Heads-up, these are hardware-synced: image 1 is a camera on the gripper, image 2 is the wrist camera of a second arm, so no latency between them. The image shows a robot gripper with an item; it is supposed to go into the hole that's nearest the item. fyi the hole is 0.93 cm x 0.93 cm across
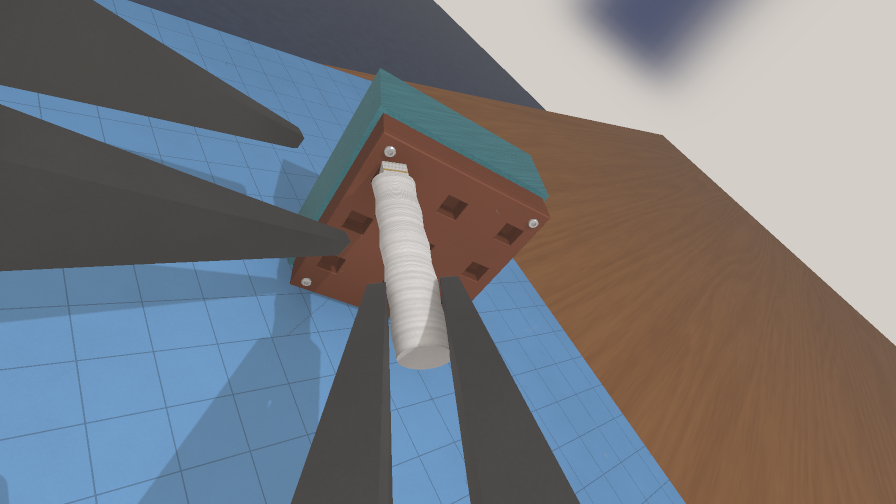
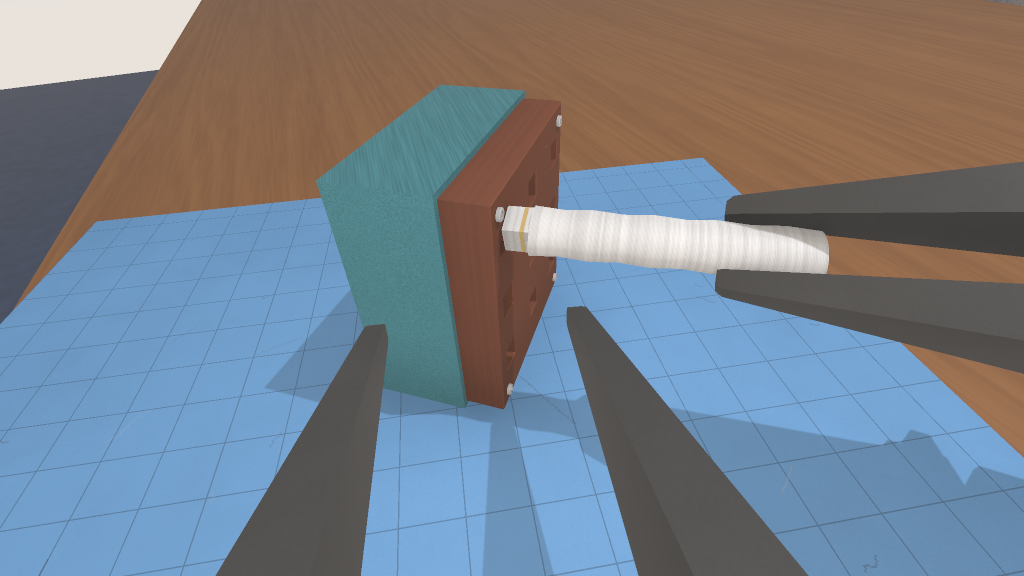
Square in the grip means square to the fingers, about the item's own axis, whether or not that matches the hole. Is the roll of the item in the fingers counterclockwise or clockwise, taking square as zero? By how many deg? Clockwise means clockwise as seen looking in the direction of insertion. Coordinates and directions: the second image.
clockwise, 17°
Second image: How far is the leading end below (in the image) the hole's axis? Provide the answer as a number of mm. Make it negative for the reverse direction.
-2.5
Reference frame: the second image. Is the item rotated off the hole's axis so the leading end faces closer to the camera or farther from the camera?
closer
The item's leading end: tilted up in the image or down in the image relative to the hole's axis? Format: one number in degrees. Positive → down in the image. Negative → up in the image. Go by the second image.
3
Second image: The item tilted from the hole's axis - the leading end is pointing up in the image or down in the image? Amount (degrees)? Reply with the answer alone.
down, 3°
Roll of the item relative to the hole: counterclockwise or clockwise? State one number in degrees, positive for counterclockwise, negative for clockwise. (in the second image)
17
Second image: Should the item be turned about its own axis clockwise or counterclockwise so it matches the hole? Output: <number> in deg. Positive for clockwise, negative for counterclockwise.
17
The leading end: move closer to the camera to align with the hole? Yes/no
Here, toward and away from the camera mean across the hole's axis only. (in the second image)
no
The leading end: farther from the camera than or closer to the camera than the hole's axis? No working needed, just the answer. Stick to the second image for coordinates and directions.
closer
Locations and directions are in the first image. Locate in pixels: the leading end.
x=391, y=172
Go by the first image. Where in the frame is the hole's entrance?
x=387, y=177
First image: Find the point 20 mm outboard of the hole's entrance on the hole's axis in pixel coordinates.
x=388, y=209
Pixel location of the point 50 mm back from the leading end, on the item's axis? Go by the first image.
x=408, y=267
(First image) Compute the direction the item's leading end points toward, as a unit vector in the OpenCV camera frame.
[-0.18, -0.69, 0.70]
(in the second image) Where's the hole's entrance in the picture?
x=505, y=236
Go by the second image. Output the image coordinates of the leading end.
x=506, y=228
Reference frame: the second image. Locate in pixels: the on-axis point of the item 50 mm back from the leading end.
x=687, y=244
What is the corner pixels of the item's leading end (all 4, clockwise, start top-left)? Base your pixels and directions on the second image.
x=507, y=206, x=511, y=226, x=505, y=249, x=501, y=229
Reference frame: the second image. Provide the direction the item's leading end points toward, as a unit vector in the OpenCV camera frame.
[-0.97, -0.11, 0.20]
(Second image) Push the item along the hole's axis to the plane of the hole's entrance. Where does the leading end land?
x=504, y=227
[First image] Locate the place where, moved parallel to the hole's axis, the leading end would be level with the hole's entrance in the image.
x=391, y=171
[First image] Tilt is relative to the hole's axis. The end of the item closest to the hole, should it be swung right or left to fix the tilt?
It should be swung right.
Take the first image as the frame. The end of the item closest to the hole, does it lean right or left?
It leans left.
